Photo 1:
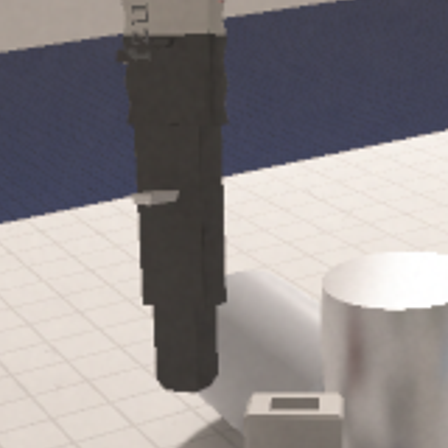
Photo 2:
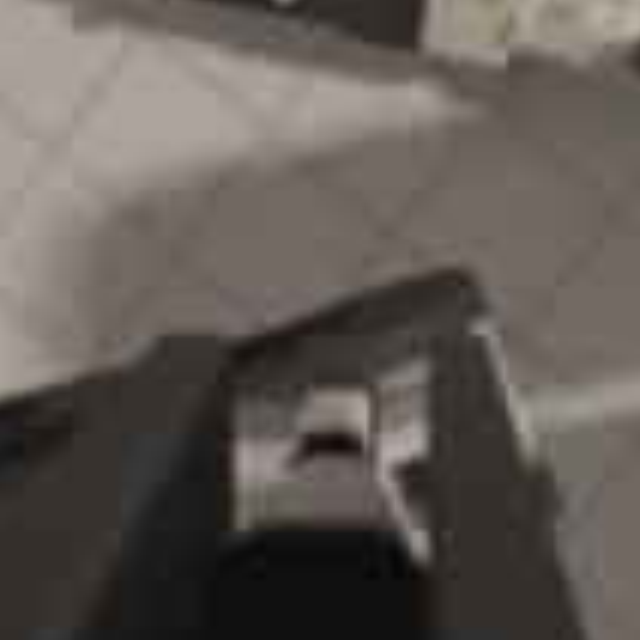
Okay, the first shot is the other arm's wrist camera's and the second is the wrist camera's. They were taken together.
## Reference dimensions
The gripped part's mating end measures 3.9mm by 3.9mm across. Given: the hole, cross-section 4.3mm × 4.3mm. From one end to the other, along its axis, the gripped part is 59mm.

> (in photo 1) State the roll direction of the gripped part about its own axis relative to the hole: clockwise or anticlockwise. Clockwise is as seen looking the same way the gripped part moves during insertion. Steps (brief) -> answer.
Across its tip, its midline runs from [173, 387] to [203, 389]
Matched to the hole, that would run from [171, 388] to [204, 388]
So it's rolled about 22° clockwise
So: Clockwise

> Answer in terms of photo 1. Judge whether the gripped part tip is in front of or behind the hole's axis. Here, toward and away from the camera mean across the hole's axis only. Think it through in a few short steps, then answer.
Photo 1: tip at [188, 388], hole at [294, 403]
Photo 2: tip at [344, 364], hole at [429, 489]
Let g be the gap along the axis, d the offset away from photo 1's camera, and s the offset to the right in photo 1
s ≈ -9.2 mm
In photo 1 it looks 1.4 mm out along the axis: 0.97 g + 0.23 d + 0.01 s = 1.4
In photo 2 it looks -4.7 mm across the axis (right is positive): 0.91 d + 0.41 s = -4.7
Solving: g = 1.8 mm, d = -1.0 mm
So: In front

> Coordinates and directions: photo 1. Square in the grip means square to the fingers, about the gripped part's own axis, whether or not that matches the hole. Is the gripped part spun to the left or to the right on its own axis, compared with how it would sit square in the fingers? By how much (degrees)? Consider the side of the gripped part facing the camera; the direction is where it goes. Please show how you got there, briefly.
Across its tip, its midline runs from [173, 387] to [203, 389]
Square in the fingers, that would run from [173, 387] to [203, 389]
So it's rolled about 0°
So: 0°

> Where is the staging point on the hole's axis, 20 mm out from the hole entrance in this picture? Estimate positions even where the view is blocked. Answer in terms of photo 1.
[292, 166]

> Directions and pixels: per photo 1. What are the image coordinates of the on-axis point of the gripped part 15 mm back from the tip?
[181, 208]

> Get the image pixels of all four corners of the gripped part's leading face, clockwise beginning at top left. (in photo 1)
[165, 390], [181, 383], [210, 386], [195, 393]

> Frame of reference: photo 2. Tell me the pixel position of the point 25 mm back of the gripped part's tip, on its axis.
[336, 458]

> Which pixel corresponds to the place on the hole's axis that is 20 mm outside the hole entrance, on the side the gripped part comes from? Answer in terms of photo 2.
[432, 576]

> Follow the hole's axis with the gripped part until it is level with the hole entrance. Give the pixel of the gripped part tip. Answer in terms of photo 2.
[345, 359]

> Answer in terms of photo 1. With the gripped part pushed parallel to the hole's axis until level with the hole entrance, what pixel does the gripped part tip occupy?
[188, 408]
